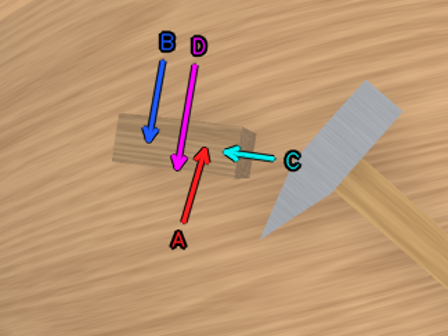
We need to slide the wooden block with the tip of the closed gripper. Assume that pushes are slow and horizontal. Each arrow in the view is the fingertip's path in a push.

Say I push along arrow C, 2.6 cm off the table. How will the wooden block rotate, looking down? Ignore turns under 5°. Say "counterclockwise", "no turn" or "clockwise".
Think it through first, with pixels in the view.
The push goes from (272, 158) to (226, 152).
In the view, it goes mostly left.
The center of mass is at (185, 146).
The push's line passes through the center of mass.
Pushing left, through the center of mass, slides it with almost no turn.
Answer: no turn
